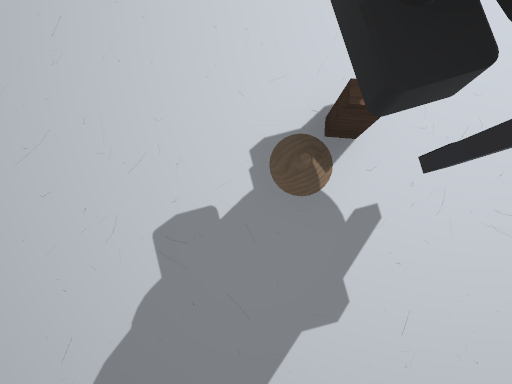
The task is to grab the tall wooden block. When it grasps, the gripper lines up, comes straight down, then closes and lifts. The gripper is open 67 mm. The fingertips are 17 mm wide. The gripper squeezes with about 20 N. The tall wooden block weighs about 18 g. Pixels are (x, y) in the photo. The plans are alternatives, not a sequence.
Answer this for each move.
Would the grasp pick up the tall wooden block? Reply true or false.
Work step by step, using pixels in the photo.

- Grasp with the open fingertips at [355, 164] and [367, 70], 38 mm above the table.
Way in: clear.
The fingers overlap it by 40 mm from their tips.
Width at the pads: 14 mm
Once gripped, the pads press on it head-on.
Weight: about 18 g
Center of mass: [353, 113], 7 mm horizontally from the middle of where it's gripped
The pads can hold that.
Answer: true

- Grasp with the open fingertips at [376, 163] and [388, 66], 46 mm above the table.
Way in: clear.
The fingers overlap it by 31 mm from their tips.
Width at the pads: 15 mm
Once gripped, the pads press on it head-on.
Weight: about 18 g
Center of mass: [353, 113], 12 mm horizontally from the middle of where it's gripped
The pads can hold that.
Answer: true

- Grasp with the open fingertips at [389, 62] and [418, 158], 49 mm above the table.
Way in: clear.
Between the pads: nothing. They close 6 mm to the side of it.
Answer: false

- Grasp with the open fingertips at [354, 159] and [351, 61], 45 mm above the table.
Way in: clear.
The fingers overlap it by 33 mm from their tips.
Width at the pads: 16 mm
Once gripped, the pads press on it head-on.
Weight: about 18 g
Center of mass: [353, 113], 2 mm horizontally from the middle of where it's gripped
The pads can hold that.
Answer: true

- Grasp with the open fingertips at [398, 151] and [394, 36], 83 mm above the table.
Way in: clear.
Between the pads: nothing. They close 5 mm short of it.
Answer: false
